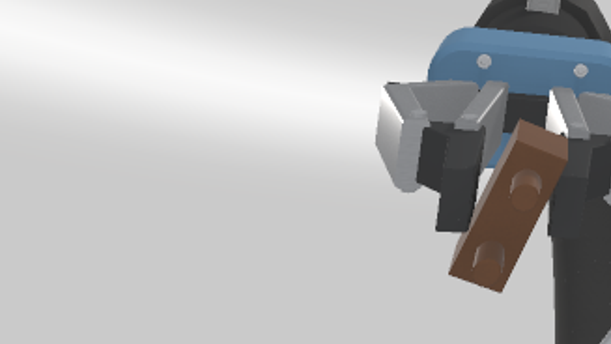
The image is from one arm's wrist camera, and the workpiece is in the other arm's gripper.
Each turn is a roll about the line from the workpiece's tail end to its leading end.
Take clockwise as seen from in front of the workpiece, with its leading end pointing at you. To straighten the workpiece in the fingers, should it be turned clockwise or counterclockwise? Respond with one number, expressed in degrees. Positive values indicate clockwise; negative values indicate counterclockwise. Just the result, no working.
-18.2
